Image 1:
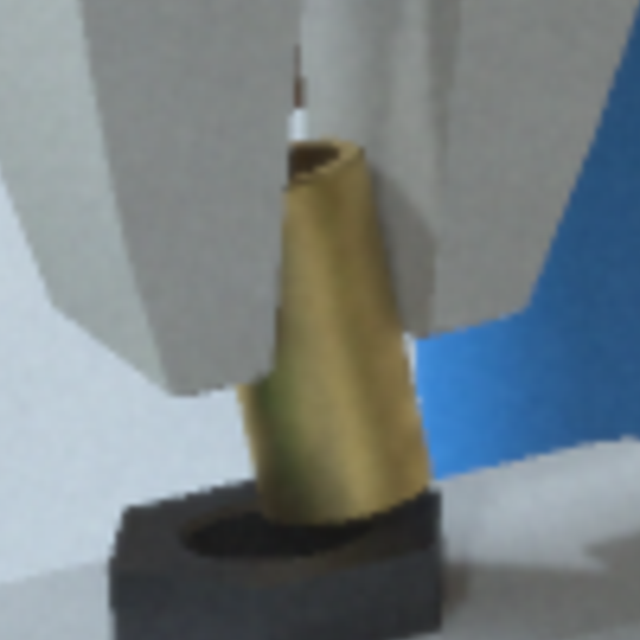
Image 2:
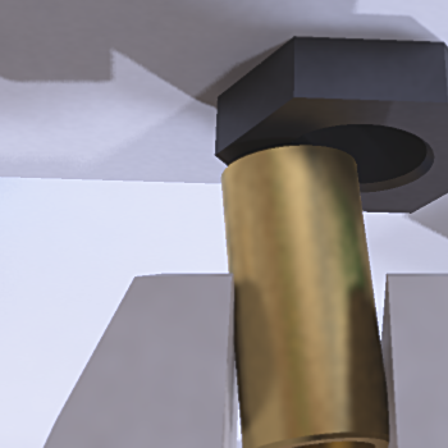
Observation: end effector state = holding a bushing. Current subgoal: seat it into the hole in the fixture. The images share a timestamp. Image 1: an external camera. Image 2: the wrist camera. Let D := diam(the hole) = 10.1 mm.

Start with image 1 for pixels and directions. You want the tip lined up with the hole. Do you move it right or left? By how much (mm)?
left, 4 mm
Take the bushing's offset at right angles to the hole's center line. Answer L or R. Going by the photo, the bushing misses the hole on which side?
R
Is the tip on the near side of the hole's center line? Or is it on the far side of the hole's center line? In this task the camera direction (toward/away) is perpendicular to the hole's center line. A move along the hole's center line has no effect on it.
far side
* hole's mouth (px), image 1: (276, 528)
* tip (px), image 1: (347, 492)
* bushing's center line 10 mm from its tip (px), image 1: (311, 323)
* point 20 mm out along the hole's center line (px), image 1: (249, 179)
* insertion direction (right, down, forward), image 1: [0.06, 0.98, 0.19]
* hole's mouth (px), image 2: (357, 160)
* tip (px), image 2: (288, 172)
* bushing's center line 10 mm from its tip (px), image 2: (303, 310)
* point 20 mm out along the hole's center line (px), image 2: (364, 447)
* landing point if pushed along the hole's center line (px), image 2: (288, 162)
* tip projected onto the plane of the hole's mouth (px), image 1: (348, 506)
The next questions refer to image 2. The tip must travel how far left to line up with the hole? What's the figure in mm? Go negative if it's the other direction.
-5
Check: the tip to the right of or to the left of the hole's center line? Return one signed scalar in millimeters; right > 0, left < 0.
-5
